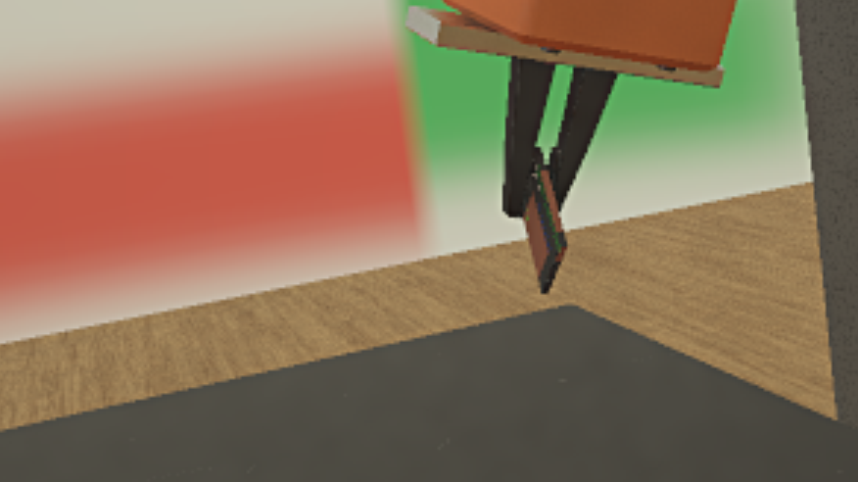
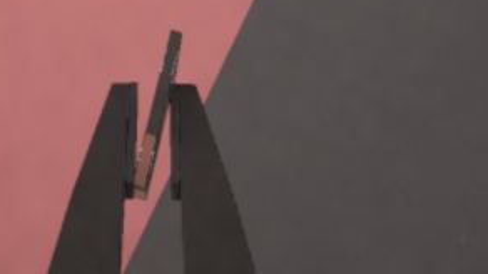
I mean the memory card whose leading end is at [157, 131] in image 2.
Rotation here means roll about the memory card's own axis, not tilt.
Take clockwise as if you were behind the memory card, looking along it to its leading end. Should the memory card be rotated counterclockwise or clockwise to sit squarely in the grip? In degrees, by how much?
counterclockwise, 15°

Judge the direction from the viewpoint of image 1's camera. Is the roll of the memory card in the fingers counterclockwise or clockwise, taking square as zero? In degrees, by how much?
counterclockwise, 15°
